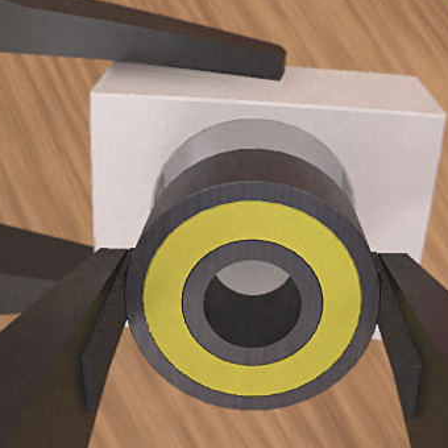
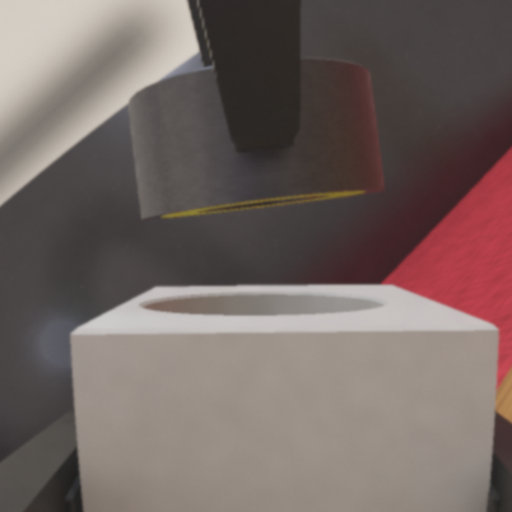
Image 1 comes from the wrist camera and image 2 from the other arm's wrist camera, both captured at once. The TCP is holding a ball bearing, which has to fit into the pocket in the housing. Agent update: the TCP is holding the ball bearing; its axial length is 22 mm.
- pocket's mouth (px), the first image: (253, 216)
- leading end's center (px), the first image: (253, 256)
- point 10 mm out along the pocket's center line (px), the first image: (253, 237)
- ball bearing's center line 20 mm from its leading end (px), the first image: (252, 300)
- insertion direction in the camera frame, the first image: [0.00, -0.41, 0.91]
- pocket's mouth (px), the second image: (263, 301)
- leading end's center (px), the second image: (263, 203)
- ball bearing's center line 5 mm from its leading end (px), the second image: (259, 177)
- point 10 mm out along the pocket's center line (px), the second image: (262, 247)
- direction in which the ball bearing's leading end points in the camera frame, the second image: [0.12, 0.98, 0.16]
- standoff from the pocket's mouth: 18.1 mm
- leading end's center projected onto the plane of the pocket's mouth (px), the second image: (263, 301)
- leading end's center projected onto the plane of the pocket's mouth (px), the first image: (253, 217)
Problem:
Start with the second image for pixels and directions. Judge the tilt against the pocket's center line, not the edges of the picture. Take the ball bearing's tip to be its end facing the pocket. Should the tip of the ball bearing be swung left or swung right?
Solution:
It should be swung left.
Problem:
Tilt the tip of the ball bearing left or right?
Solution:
Left
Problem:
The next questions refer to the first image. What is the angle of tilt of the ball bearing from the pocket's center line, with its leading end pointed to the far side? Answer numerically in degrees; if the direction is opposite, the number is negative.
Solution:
6.6
